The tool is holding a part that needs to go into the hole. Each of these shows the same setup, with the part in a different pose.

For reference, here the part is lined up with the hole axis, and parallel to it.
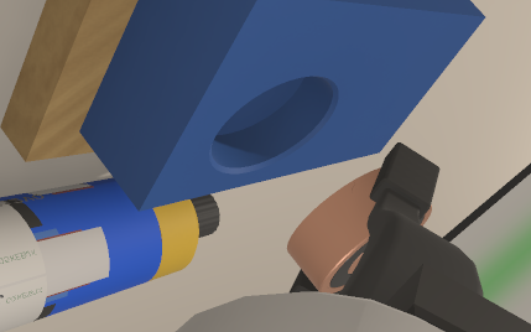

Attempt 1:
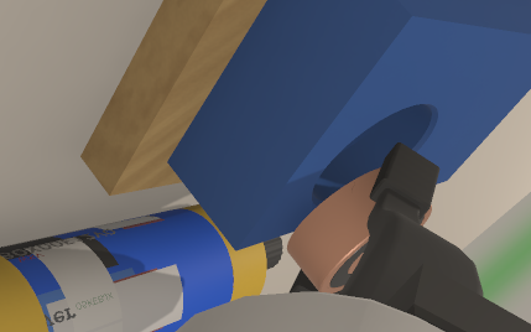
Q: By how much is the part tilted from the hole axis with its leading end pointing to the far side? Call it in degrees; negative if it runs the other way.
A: 0
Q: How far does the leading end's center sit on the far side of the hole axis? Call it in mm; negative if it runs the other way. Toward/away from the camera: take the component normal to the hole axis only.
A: 10.5
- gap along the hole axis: 2.3 mm

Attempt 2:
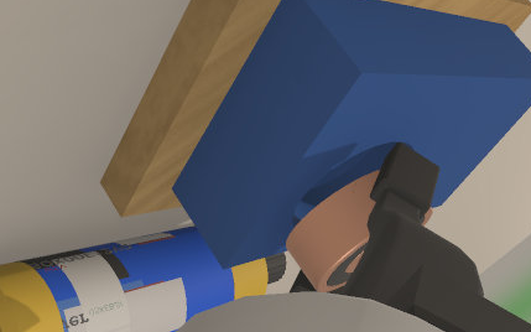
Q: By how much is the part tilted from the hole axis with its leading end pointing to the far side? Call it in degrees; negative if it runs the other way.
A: -4
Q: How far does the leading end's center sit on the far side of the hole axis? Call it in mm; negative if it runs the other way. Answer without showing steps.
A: -5.3
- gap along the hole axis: 5.4 mm

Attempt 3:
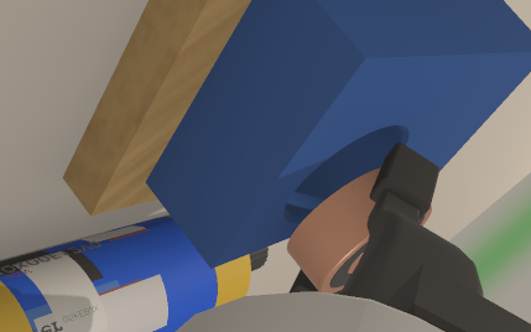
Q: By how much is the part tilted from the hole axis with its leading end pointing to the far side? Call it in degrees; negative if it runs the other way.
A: 2
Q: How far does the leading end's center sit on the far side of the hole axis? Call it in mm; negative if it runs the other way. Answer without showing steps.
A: 4.3
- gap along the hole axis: 5.4 mm

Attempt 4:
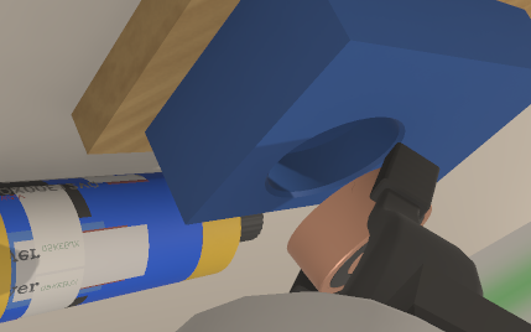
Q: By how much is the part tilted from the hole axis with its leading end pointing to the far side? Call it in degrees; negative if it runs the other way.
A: 0
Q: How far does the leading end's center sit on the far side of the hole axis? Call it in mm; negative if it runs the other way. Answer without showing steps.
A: 4.3
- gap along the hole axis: 11.1 mm
